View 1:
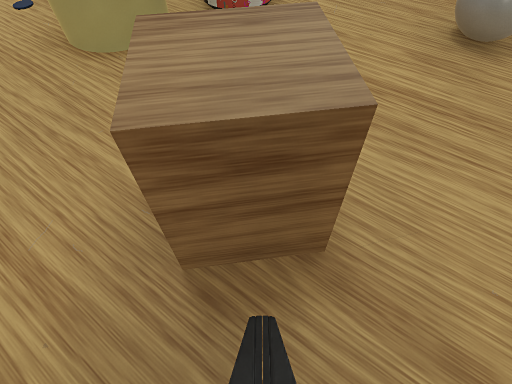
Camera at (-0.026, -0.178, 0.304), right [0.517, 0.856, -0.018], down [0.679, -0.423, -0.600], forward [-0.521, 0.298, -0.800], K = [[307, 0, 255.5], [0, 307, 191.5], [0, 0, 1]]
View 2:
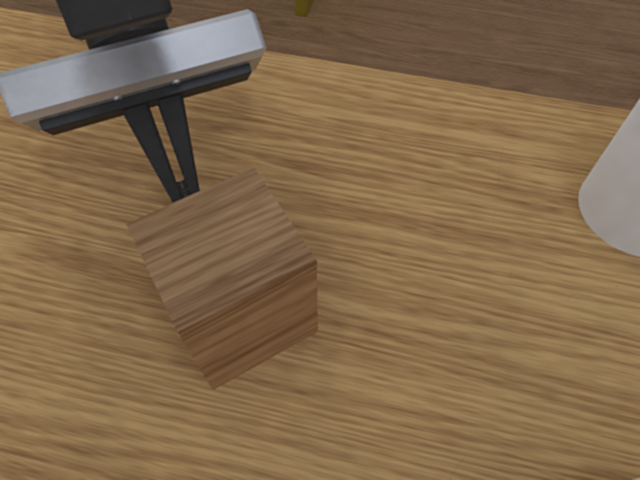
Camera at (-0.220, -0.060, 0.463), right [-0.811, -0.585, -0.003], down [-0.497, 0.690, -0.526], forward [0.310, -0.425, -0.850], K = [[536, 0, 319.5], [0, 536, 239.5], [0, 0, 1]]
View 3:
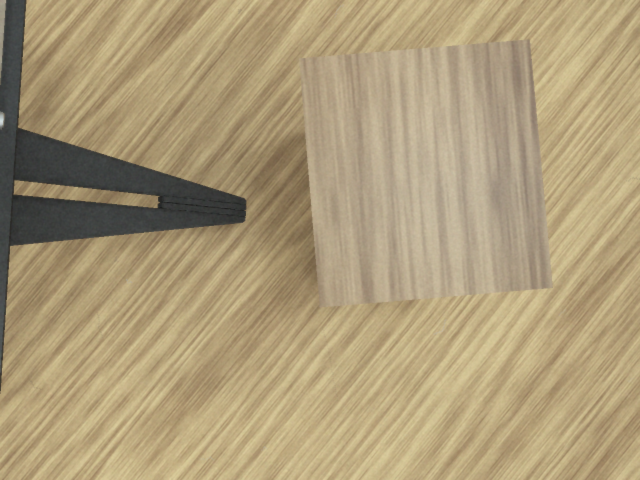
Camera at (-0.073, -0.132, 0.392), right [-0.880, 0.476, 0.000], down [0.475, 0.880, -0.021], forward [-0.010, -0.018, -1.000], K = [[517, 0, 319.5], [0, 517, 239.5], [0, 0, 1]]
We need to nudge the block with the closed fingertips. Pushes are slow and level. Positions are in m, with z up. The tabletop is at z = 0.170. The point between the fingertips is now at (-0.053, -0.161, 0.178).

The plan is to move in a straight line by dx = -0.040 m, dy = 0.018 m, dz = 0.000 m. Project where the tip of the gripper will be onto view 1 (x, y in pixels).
(249, 224)

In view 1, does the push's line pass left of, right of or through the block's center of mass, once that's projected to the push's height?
Through it

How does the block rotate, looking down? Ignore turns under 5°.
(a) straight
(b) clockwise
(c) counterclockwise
a
